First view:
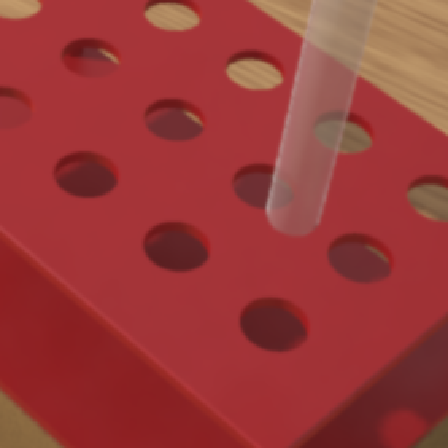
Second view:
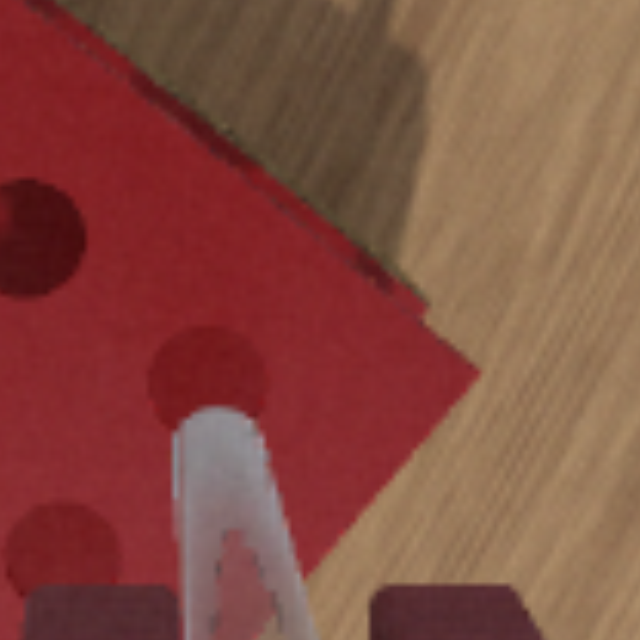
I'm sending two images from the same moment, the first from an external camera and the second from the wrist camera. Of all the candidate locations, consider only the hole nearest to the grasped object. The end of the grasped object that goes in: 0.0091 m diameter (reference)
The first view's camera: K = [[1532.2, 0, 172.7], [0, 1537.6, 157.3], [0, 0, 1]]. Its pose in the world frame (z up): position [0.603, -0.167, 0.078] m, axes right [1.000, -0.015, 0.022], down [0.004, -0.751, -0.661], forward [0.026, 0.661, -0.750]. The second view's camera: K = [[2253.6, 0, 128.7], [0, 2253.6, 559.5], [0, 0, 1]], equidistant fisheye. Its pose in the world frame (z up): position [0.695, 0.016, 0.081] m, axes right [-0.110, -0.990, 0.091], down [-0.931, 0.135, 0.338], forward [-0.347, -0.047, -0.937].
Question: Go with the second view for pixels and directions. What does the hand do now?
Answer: It's lined up and straight, so slide it straight in.
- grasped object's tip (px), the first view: (292, 218)
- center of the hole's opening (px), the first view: (274, 324)
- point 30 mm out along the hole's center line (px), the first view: (301, 208)
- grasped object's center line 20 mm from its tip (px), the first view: (313, 131)
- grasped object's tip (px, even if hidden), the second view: (217, 451)
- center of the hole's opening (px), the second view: (207, 383)
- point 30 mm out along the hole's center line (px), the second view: (218, 445)
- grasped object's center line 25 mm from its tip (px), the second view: (228, 514)
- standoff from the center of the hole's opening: 27.6 mm
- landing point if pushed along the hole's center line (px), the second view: (208, 394)
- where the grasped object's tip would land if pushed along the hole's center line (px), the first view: (268, 323)
